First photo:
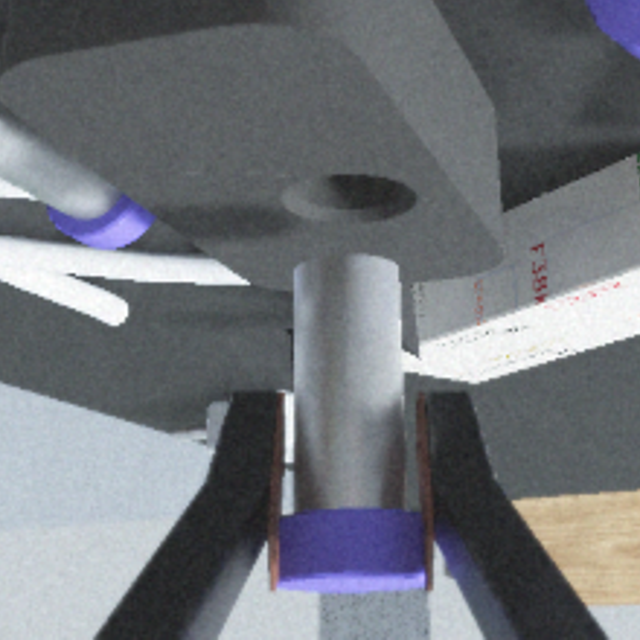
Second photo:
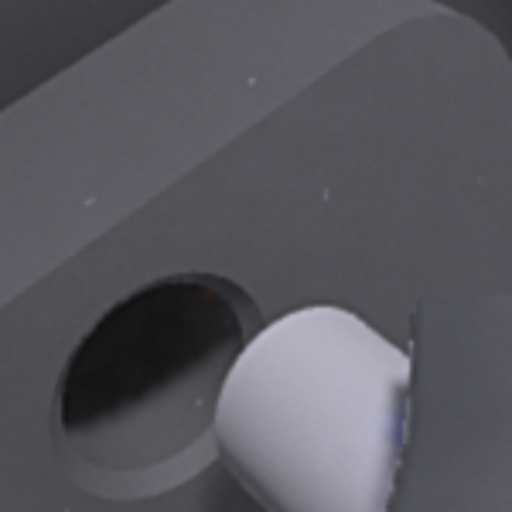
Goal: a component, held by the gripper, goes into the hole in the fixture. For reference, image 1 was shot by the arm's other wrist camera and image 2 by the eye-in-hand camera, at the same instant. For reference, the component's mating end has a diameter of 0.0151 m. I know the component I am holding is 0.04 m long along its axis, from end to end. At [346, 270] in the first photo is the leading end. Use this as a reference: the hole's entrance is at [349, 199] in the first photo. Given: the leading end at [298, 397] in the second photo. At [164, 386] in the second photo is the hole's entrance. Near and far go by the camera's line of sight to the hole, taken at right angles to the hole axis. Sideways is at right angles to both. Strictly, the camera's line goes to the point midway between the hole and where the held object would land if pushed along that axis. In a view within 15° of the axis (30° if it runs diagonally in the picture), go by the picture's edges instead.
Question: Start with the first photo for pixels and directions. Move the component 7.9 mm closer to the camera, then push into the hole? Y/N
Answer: Yes. It's already straight, so go ahead.
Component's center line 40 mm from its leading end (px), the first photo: [351, 583]
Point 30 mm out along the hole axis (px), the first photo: [349, 422]
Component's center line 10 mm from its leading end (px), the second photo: [368, 460]
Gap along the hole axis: 7.7 mm
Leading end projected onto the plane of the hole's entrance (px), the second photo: [250, 352]
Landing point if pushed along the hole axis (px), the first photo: [346, 219]
